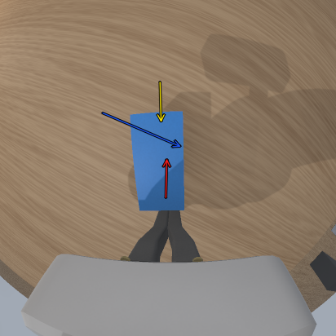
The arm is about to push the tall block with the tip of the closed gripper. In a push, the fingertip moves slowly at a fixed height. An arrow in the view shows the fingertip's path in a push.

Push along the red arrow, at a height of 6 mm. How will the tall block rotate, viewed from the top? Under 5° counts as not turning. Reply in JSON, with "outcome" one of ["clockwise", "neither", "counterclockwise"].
{"outcome": "neither"}
